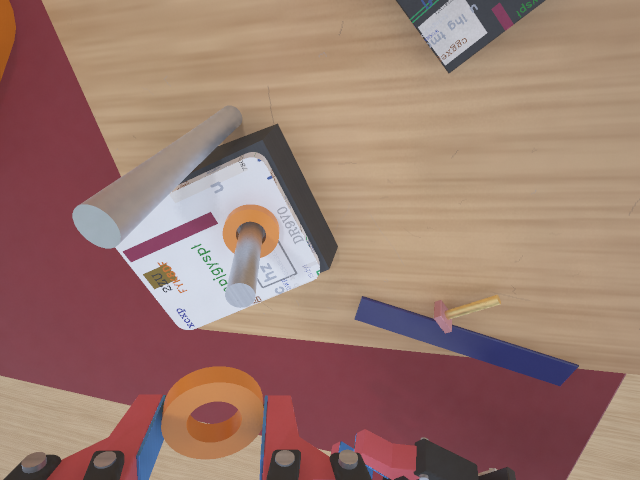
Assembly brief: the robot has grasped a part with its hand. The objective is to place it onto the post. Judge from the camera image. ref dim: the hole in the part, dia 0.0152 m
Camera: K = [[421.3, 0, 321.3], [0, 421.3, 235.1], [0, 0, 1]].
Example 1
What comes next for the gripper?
Swing the part's back end 8.2° to the left and 6.2° further from the camera, pivoting on its leading end. Move the part 1.8 mm to the right and 4.3 mm nearer to the camera. Then guide it straight on.
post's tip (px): (240, 295)
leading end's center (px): (214, 404)
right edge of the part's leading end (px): (261, 404)
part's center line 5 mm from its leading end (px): (214, 417)
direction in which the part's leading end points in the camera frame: [-0.23, -0.39, 0.89]
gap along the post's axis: 49.8 mm
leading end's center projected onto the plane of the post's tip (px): (234, 303)
